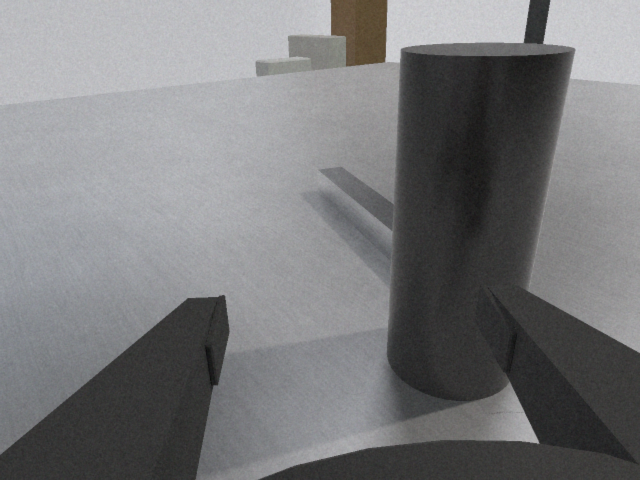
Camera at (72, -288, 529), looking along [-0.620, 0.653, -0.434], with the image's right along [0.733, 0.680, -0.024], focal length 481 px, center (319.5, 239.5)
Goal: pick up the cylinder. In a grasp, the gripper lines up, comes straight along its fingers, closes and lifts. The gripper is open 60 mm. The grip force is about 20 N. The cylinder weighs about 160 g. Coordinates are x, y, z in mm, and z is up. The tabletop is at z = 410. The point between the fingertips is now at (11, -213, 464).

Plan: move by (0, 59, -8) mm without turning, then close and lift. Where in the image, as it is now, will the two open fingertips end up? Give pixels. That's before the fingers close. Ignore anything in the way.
(374, 254) and (556, 247)

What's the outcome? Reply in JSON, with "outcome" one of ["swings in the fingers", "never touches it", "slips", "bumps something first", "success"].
{"outcome": "success"}

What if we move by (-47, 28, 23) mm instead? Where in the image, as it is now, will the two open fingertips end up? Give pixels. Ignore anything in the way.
(198, 158) and (386, 152)

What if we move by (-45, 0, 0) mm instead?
(134, 256) and (335, 248)

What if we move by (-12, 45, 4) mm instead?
(320, 224) and (511, 217)

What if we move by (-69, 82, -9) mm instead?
(284, 193) and (417, 189)
